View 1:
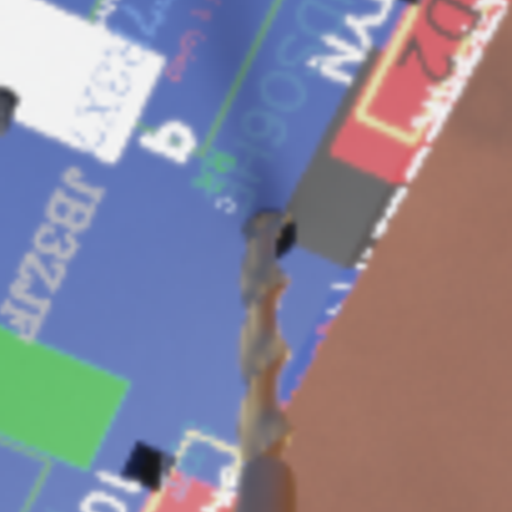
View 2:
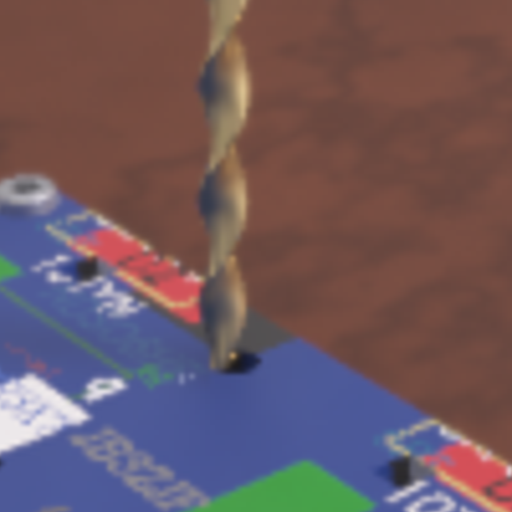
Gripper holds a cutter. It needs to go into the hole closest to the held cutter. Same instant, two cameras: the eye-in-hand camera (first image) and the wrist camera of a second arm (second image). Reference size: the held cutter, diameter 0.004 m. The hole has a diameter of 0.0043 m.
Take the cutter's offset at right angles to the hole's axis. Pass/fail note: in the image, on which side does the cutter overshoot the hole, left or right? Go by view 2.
Left
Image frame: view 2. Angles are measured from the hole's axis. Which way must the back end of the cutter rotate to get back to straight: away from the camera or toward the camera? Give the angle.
Away from the camera, 3.9°
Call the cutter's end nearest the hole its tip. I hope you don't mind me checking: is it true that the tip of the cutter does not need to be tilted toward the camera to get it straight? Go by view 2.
No
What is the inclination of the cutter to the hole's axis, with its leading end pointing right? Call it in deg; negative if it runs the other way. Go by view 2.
-6.0
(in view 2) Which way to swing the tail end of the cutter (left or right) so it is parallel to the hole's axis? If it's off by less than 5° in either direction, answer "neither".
Left
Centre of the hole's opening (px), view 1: (270, 234)
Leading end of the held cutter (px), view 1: (264, 223)
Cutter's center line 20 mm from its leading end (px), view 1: (265, 360)
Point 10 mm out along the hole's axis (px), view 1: (270, 285)
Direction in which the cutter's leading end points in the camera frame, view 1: [0.00, -0.58, 0.82]
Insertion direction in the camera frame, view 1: [0.00, -0.47, 0.88]
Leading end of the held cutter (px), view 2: (220, 359)
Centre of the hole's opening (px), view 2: (234, 362)
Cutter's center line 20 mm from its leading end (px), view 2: (222, 150)
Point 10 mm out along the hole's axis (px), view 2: (222, 258)
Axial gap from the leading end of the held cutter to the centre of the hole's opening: 0.3 mm
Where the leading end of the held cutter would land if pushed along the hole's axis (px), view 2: (220, 362)
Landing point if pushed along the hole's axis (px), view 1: (264, 222)
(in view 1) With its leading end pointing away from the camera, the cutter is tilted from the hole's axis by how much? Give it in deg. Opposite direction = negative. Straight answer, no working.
-7.2
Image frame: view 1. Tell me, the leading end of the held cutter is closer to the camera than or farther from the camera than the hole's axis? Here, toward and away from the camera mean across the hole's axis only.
Closer
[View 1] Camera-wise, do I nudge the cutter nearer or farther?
farther
